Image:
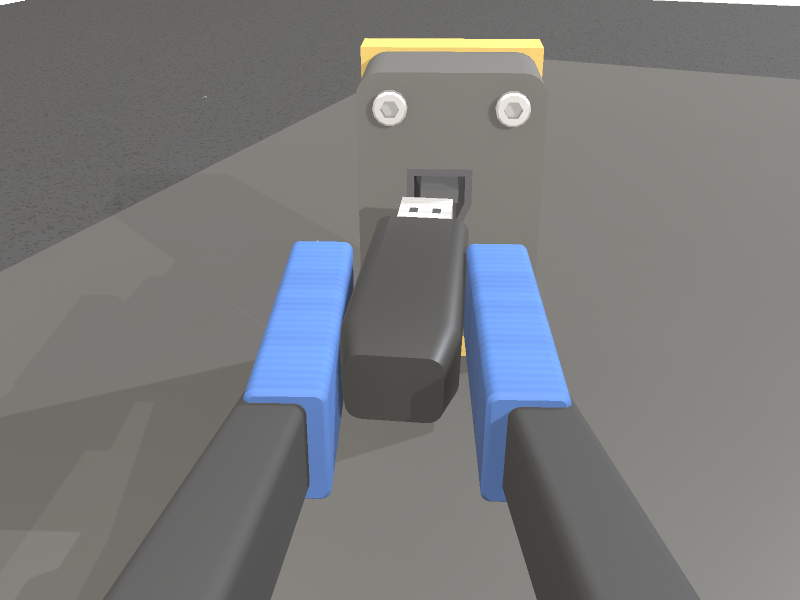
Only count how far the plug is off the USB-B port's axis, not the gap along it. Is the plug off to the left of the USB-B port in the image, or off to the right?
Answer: It's off to the left.

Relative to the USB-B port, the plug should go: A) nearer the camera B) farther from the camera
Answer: A

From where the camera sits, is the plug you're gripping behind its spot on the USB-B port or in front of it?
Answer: Behind

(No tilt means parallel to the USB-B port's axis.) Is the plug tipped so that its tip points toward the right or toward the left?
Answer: Its tip points toward the right.
